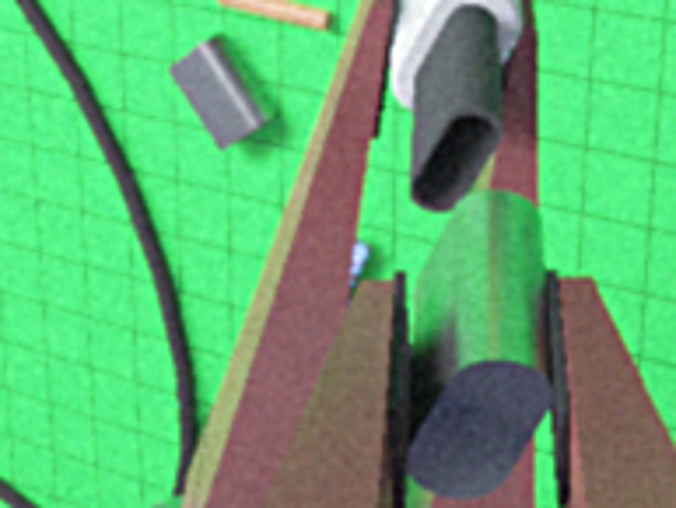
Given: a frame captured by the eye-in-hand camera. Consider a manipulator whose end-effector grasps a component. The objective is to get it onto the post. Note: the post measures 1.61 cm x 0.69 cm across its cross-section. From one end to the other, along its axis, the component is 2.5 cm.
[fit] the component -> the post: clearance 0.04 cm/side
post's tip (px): (454, 162)
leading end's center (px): (477, 256)
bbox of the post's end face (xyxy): [407, 107, 503, 214]
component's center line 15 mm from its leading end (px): (478, 355)
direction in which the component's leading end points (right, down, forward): [0.02, -0.55, 0.83]
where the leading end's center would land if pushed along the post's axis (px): (476, 160)

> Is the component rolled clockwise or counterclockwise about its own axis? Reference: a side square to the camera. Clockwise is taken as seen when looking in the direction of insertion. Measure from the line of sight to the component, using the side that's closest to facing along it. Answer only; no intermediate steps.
clockwise

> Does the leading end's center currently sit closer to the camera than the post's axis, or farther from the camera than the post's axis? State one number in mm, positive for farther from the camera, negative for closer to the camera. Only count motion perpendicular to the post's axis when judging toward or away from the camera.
0

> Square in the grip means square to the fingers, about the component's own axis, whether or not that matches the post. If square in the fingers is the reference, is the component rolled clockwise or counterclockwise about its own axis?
clockwise

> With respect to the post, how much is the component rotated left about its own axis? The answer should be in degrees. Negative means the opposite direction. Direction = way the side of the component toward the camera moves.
4

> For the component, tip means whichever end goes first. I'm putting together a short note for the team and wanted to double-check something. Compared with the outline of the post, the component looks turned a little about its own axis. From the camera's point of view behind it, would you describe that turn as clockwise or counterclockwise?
Counterclockwise

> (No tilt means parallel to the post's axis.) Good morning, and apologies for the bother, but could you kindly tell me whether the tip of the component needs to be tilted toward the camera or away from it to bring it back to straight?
Away

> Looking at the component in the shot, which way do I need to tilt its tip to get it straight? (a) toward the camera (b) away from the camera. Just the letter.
b
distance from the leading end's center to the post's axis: 3 mm
